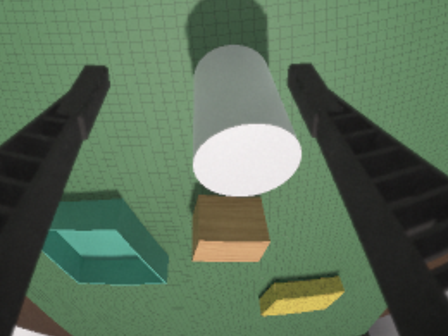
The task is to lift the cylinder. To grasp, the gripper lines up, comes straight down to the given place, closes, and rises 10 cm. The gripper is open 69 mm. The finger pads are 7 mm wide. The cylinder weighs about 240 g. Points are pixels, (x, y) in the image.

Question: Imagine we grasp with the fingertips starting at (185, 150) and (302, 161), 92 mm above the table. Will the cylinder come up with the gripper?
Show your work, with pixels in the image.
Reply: Way in: clear.
The fingers overlap it by 6 mm from their tips.
Width at the pads: 59 mm
Once gripped, the pads press on it head-on.
Weight: about 240 g
Center of mass: (238, 114), 1 mm horizontally from the middle of where it's gripped
The pads can hold that.
Answer: Yes.
